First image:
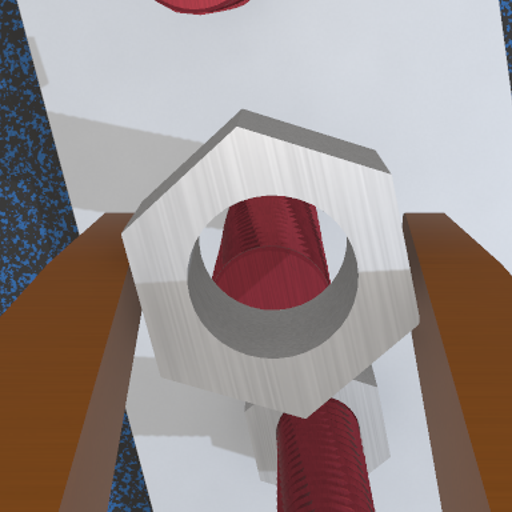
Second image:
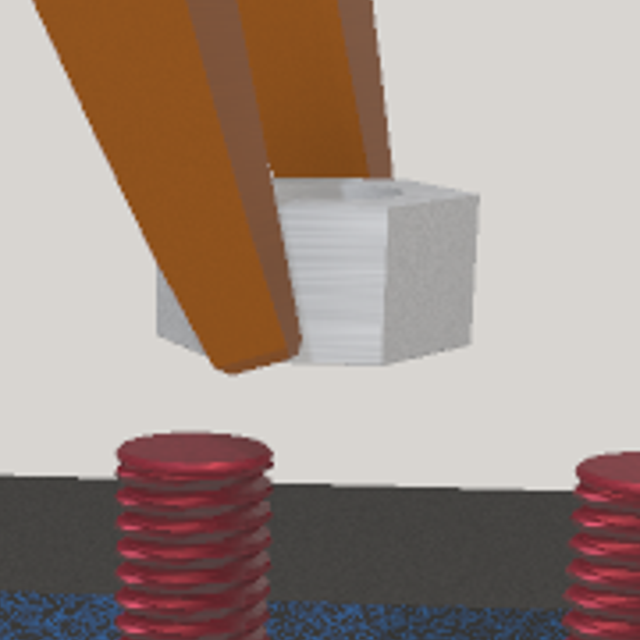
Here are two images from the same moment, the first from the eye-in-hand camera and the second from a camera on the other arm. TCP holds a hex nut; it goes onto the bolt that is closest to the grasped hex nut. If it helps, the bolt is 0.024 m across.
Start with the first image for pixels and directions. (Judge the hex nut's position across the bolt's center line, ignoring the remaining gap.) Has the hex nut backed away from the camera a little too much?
No
